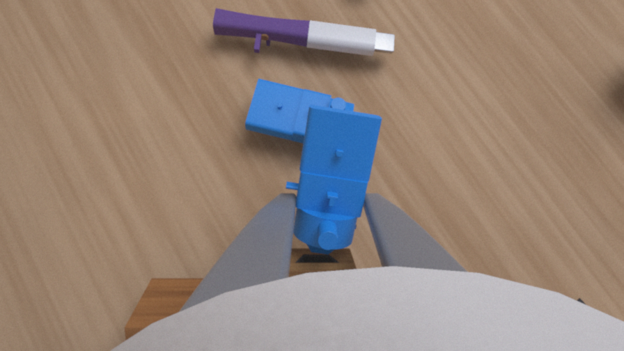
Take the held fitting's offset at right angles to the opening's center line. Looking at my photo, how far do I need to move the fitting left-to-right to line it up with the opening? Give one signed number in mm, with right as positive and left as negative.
-0.9 mm
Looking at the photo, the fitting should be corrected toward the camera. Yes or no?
Yes
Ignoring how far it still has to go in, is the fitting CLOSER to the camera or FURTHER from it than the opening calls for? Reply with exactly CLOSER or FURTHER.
FURTHER
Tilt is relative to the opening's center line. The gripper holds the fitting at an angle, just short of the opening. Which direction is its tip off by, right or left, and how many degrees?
Left, 7 degrees
